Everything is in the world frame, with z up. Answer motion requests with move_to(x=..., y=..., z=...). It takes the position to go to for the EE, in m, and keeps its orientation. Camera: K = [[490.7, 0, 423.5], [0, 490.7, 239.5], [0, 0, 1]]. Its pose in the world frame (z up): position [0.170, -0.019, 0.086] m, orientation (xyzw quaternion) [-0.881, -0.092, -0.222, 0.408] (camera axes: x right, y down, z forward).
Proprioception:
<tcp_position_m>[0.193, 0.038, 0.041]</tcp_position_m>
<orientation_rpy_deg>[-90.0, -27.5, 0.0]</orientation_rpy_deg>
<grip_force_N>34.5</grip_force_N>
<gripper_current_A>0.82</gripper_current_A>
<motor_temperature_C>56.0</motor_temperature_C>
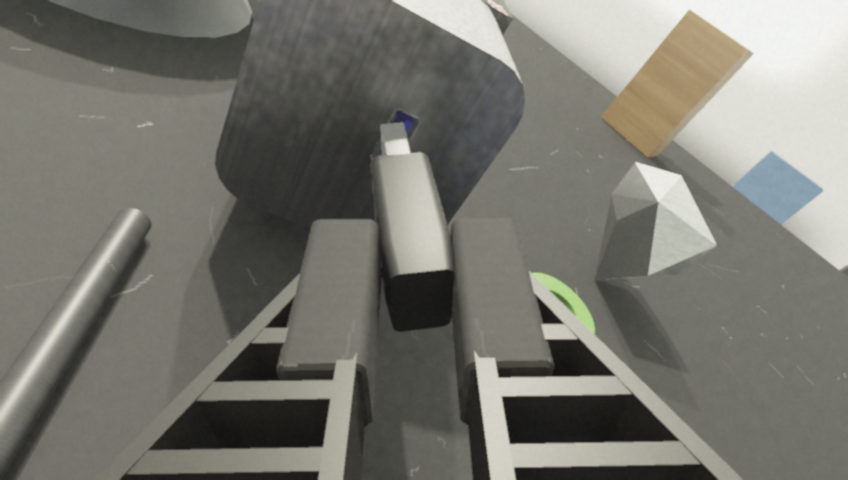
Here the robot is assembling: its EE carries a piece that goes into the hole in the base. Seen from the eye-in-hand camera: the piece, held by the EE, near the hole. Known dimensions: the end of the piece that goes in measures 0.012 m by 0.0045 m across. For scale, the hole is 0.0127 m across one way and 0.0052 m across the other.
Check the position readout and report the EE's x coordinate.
0.193
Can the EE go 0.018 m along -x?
move_to(x=0.175, y=0.038, z=0.041)
